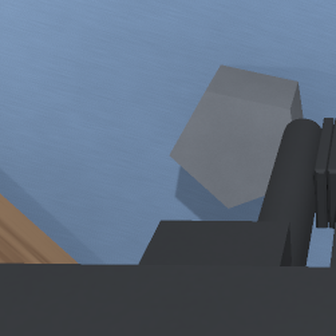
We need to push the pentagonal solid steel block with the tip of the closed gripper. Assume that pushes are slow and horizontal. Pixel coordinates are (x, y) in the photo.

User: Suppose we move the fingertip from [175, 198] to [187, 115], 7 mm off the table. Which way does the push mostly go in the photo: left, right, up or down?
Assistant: up

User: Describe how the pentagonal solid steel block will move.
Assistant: It slides, and turns clockwise by about 30° (seen from above).
